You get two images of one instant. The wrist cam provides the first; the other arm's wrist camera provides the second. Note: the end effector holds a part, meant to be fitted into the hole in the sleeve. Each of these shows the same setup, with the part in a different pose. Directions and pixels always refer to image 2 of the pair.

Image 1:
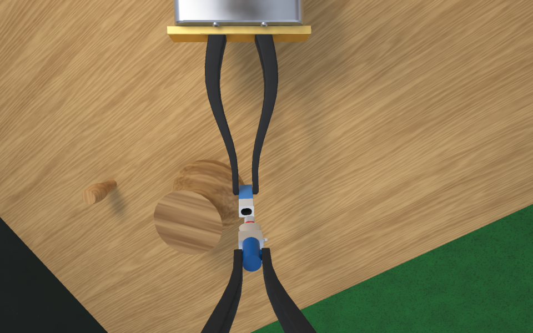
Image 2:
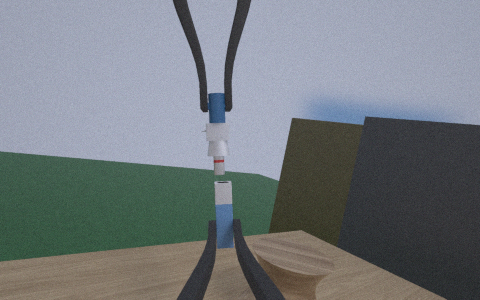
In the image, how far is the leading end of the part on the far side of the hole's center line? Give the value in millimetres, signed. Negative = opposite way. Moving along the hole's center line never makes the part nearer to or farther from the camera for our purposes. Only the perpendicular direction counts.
3
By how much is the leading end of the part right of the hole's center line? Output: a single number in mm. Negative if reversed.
-2
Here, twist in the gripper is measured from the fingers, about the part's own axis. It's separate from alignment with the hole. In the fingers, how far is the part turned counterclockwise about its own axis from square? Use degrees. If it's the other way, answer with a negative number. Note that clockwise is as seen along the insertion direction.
0
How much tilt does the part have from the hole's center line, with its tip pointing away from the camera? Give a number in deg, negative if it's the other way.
0
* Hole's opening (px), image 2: (223, 182)

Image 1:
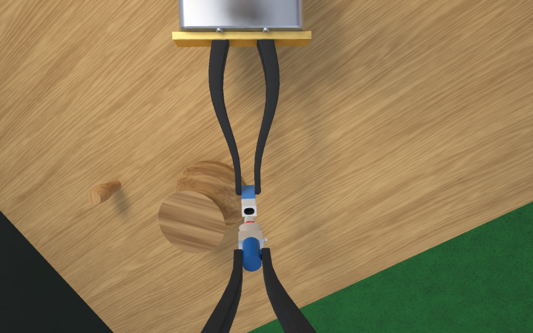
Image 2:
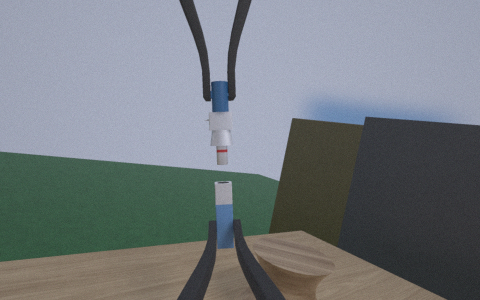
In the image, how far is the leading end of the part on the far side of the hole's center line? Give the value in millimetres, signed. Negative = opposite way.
0
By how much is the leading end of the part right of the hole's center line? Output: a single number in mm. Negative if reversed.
0
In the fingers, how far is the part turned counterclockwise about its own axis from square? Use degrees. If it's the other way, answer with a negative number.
0
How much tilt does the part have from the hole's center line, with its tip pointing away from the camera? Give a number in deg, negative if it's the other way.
0
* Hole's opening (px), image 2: (223, 182)

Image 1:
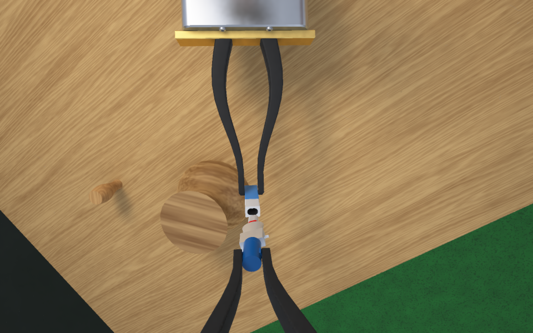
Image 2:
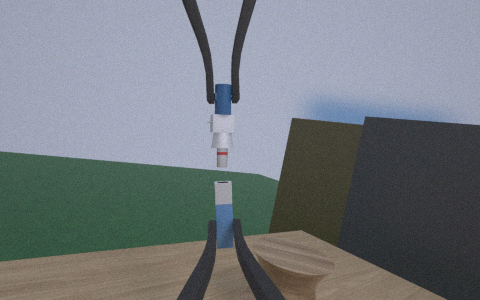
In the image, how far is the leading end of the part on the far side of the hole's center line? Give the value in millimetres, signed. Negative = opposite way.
0
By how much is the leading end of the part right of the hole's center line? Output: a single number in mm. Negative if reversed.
0
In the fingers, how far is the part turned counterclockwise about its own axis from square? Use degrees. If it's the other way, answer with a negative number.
15
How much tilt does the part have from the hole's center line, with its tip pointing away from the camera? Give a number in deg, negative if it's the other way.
-1
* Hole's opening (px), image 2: (223, 182)

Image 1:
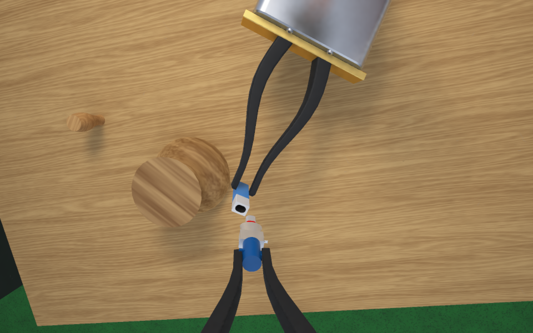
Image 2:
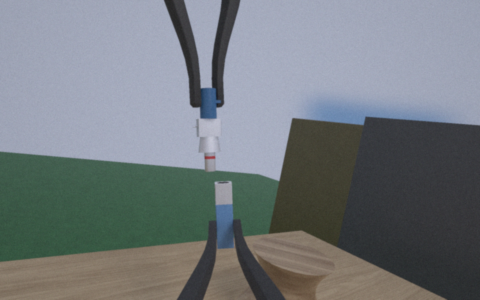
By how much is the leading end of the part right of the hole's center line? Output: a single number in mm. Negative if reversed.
-8
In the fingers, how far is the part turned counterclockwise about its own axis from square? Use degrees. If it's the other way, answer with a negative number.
-10
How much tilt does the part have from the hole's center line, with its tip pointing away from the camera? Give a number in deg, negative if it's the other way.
-1
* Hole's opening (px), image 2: (223, 182)

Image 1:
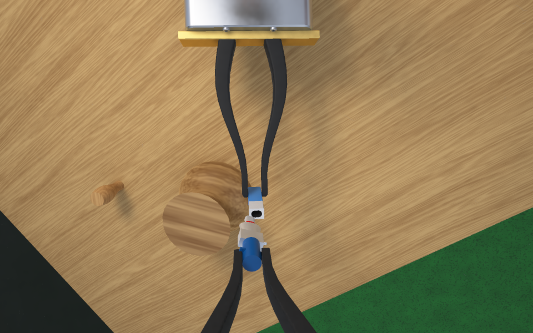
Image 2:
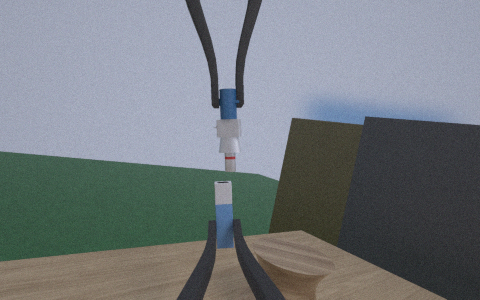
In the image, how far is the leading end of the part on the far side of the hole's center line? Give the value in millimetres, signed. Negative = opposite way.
0
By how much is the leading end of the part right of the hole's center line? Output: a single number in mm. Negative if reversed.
5
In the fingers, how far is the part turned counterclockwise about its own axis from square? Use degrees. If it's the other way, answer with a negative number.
-17
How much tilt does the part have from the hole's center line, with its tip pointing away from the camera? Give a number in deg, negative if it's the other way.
0
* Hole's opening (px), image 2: (223, 182)

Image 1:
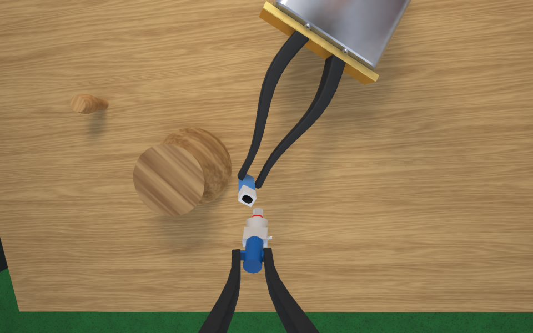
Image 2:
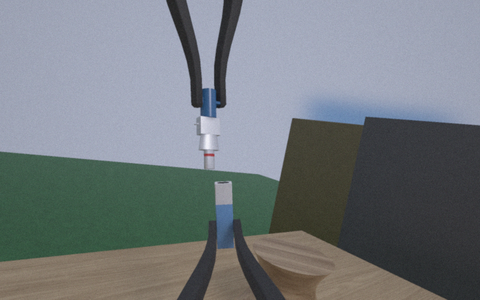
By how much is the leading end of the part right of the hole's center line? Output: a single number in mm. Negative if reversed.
-8
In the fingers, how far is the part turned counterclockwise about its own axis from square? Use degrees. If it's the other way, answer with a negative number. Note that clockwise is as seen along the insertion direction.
1
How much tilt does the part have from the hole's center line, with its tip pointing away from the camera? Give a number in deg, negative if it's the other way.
-11
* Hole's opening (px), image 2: (223, 182)
